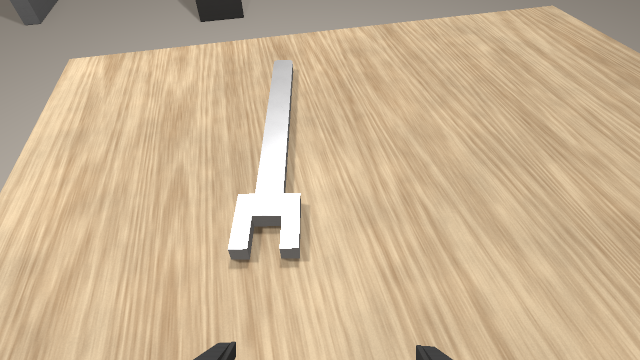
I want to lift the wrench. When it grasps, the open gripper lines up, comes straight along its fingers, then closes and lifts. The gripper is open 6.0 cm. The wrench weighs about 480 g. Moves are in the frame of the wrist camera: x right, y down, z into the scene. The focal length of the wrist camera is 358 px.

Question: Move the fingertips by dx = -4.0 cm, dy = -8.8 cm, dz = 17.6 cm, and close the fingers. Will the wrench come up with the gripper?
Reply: Yes.
